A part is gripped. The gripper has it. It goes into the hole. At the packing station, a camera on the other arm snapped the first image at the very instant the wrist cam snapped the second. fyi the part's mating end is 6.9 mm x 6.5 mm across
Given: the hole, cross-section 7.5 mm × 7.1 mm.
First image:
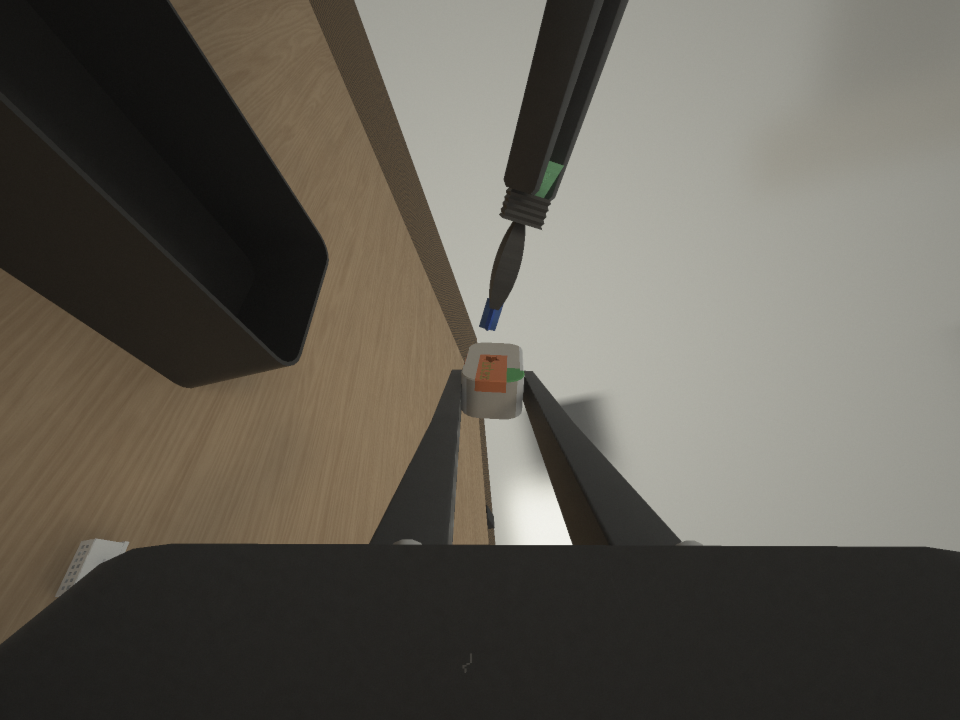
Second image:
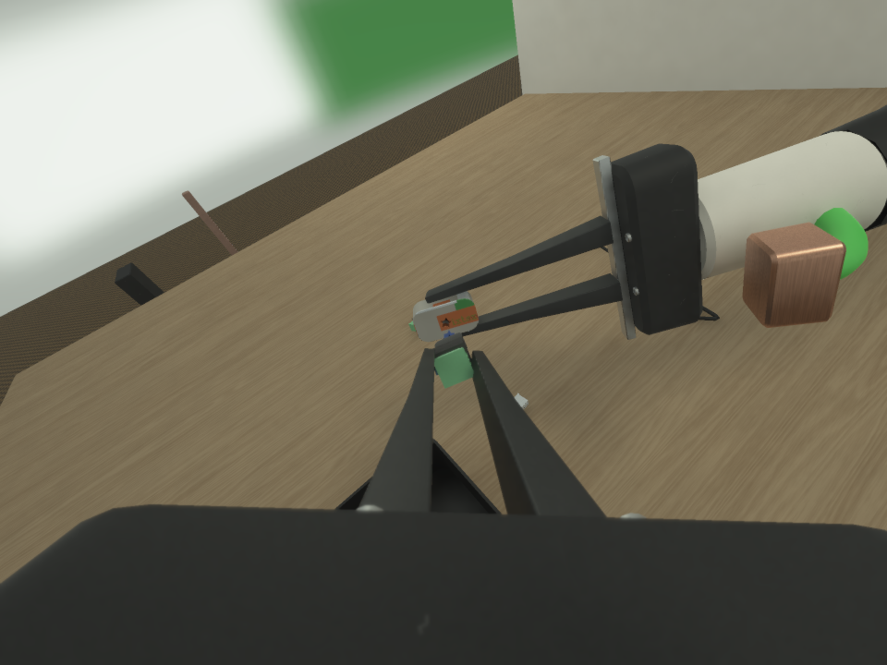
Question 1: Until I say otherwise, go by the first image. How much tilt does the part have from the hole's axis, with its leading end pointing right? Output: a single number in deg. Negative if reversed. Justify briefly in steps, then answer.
Leading end at x=486, y=328
30 mm back along its center line: x=509, y=255
If it were straight, that would be at x=488, y=251
The difference has a component of 20.8 px right
At about 2.67 px/mm, that's 20.8 / 2.67 = 7.8 mm
Its rear end leans asin(7.8 / 30) = 15° that way, so its leading end points left
Final answer: -15
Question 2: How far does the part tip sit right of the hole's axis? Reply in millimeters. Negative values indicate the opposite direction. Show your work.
Leading end at x=486, y=328, hole at x=491, y=358
Gap along the axis ≈ 13.5 mm
Pushed straight in, it lands at x=486, y=359
Its miss has a component of 5.0 px left
Scale that way ≈ 2.39 px/mm
Offset = 5.0 / 2.39 = 2.1 mm
Final answer: -2.1
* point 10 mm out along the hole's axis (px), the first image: x=491, y=336
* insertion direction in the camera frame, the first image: [-0.02, 0.93, 0.37]
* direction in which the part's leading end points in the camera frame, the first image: [-0.28, 0.88, 0.39]
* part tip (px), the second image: x=449, y=335
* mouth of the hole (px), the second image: x=446, y=323
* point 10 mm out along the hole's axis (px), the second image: x=447, y=330
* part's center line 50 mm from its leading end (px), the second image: x=452, y=359
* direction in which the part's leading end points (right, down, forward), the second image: [-0.02, -0.22, 0.97]
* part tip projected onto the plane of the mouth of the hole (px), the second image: x=447, y=325
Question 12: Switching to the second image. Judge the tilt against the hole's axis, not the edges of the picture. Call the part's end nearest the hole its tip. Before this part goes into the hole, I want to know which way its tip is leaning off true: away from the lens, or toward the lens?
Away from the lens
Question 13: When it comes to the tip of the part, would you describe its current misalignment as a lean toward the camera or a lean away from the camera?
Away
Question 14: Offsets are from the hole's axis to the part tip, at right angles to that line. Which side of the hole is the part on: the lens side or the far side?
the far side
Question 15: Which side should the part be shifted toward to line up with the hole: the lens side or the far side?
the lens side
